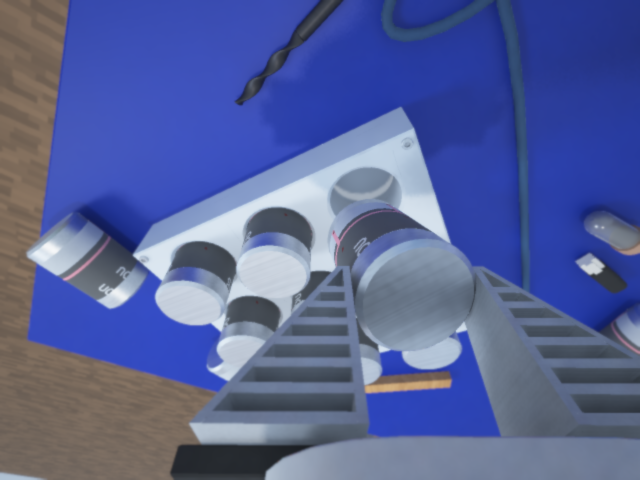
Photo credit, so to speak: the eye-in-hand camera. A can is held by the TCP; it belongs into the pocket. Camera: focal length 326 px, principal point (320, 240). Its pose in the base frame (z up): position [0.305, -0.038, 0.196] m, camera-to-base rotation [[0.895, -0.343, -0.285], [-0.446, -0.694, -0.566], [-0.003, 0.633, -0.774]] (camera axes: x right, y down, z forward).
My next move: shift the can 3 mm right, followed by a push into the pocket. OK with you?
Not yet. Swing the can's back end 12 degrees left and 19 degrees farther from the camera, pivoting on its leading end. Then make that move, and push it straight in.
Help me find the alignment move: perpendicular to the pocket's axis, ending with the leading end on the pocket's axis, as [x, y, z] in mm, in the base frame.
[3.1, -0.5, 0.0]
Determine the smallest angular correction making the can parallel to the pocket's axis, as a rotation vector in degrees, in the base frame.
[15, -16, 0]
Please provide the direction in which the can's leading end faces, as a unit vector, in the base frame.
[-0.27, -0.26, -0.93]
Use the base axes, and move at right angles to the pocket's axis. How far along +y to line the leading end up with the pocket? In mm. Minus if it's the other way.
-1
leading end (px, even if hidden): (366, 237)
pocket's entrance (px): (366, 201)
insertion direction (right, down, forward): [0.00, -0.63, 0.77]
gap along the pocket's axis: 32 mm
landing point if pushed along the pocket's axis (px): (360, 203)
